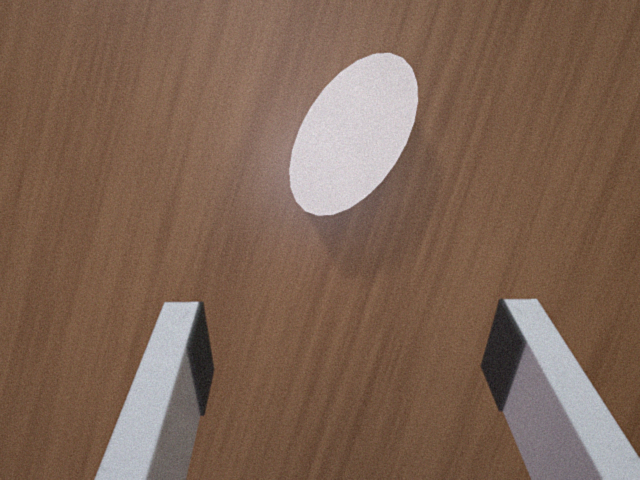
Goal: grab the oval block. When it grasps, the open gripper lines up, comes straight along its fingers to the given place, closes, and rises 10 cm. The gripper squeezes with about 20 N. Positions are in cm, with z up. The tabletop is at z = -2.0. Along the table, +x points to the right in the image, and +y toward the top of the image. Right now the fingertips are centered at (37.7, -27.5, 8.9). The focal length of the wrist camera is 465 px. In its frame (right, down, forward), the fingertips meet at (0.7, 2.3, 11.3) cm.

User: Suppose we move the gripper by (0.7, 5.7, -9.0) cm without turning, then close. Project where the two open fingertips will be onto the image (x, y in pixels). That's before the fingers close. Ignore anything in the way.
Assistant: (268, 130) and (430, 130)

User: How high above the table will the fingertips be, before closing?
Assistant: 1.9 cm

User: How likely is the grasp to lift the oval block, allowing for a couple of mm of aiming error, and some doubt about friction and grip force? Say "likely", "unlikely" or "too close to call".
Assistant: likely

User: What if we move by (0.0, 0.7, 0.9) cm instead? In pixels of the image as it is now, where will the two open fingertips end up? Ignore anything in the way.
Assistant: (199, 317) and (505, 314)

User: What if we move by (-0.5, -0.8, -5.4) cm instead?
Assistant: (228, 308) and (418, 306)

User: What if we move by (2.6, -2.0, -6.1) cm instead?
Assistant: (315, 331) and (493, 329)

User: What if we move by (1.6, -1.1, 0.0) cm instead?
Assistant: (278, 380) and (552, 376)

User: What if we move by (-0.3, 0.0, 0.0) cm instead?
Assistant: (195, 336) and (474, 333)

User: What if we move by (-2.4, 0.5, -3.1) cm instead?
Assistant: (151, 288) and (373, 286)

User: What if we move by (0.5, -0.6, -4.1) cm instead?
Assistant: (250, 312) and (454, 310)
